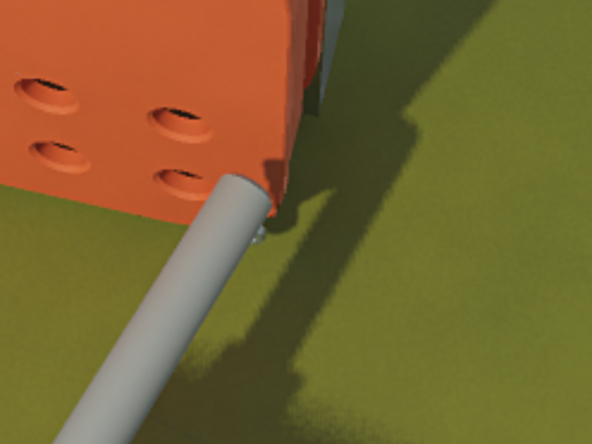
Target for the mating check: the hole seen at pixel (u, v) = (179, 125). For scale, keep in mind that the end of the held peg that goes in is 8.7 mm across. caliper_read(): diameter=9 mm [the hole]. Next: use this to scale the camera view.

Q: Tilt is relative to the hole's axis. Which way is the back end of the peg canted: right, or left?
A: It's canted left.

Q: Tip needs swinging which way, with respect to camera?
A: Away from the camera.

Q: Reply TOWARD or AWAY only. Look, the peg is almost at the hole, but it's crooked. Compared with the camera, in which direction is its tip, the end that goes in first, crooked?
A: TOWARD

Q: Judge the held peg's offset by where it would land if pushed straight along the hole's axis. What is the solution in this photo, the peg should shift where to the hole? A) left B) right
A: A

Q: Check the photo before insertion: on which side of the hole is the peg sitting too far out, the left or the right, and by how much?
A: The right, 12.6 mm

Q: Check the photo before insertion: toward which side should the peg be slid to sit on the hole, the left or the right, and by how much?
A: The left, 12.6 mm

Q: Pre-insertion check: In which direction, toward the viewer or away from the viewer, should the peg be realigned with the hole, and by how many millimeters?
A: Away from the viewer, 5.4 mm
